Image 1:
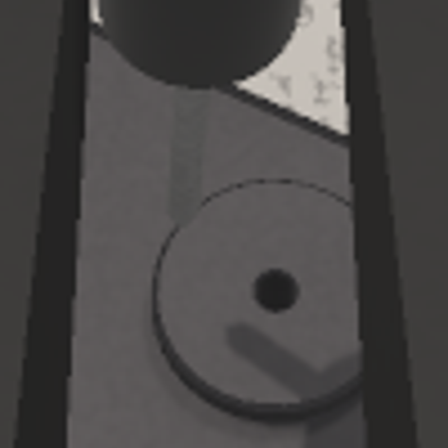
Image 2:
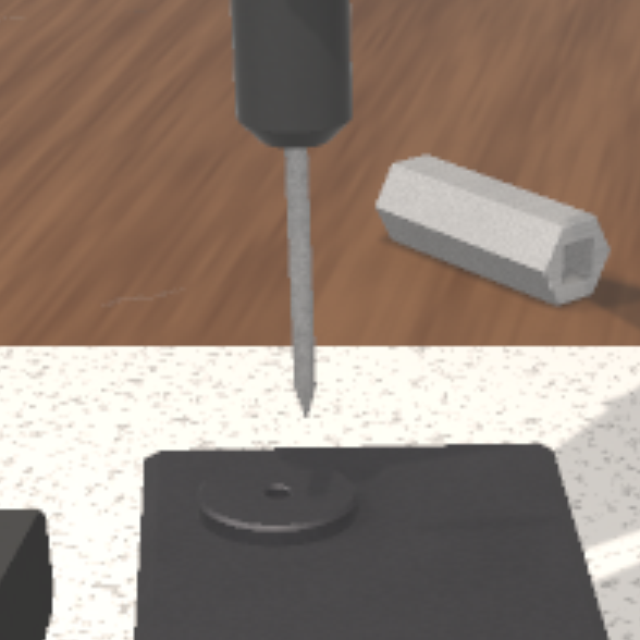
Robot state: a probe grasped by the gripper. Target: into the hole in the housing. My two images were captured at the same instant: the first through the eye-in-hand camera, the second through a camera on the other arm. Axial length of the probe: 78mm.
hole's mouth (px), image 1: [275, 290]
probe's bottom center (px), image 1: [181, 227]
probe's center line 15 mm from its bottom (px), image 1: [190, 115]
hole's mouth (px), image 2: [277, 491]
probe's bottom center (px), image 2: [306, 416]
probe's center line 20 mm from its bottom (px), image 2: [298, 208]
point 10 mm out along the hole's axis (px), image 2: [275, 396]
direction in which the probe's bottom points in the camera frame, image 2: [-0.01, 0.90, 0.44]
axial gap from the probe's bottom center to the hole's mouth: 10.1 mm
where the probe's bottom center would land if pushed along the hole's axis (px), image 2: [307, 514]
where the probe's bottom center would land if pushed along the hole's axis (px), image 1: [183, 292]
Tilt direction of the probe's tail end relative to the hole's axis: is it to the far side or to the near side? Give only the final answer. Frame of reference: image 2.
far side
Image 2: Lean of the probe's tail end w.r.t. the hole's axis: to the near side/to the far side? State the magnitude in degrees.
2° to the far side
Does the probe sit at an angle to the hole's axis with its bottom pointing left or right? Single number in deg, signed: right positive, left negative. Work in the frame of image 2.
1
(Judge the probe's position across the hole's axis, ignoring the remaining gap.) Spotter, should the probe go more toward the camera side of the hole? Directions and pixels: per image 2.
No
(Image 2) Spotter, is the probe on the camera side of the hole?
Yes
